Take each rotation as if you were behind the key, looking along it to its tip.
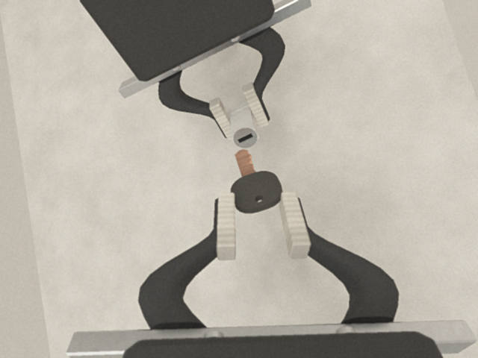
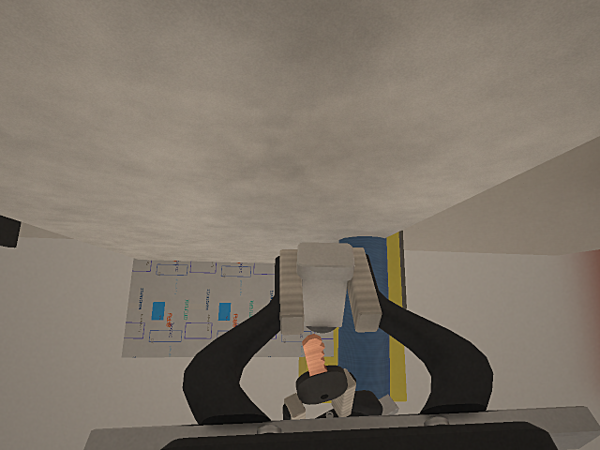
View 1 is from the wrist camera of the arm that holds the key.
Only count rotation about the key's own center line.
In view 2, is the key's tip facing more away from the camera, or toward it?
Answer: Toward
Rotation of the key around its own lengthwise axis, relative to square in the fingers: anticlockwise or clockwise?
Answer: Anticlockwise
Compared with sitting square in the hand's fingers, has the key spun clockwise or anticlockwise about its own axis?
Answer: Anticlockwise
